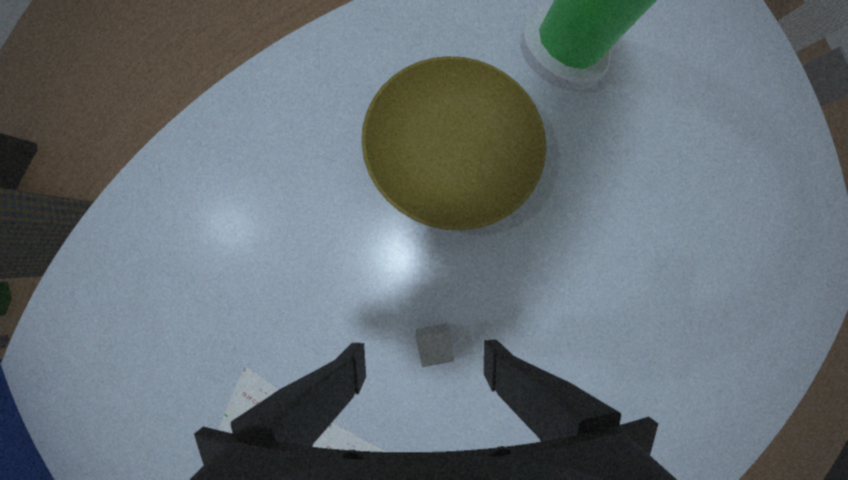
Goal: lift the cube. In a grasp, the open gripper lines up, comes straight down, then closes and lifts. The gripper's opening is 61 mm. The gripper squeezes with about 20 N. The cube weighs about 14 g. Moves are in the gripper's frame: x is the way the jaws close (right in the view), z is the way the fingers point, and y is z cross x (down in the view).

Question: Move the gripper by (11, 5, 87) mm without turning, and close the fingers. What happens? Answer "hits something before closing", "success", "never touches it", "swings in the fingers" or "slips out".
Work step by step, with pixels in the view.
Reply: Open fingertips: (397, 328) and (476, 326)
Their height above the table: 13 mm
Way in: clear.
The fingers overlap it by 12 mm from their tips.
Width at the pads: 25 mm
Once gripped, the pads press on it head-on.
Weight: about 14 g
Center of mass: (434, 344), 10 mm horizontally from the middle of where it's gripped
The pads can hold that.
Answer: success

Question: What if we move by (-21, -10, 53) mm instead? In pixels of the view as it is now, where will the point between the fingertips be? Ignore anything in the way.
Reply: (392, 319)

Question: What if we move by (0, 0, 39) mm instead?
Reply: (424, 339)

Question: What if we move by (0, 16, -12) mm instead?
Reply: (425, 398)

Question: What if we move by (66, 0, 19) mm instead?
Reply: (536, 342)

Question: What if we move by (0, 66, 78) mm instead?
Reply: (425, 404)

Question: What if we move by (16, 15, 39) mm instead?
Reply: (450, 360)

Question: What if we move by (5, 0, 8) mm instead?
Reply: (434, 354)

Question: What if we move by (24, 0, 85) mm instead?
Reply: (455, 322)
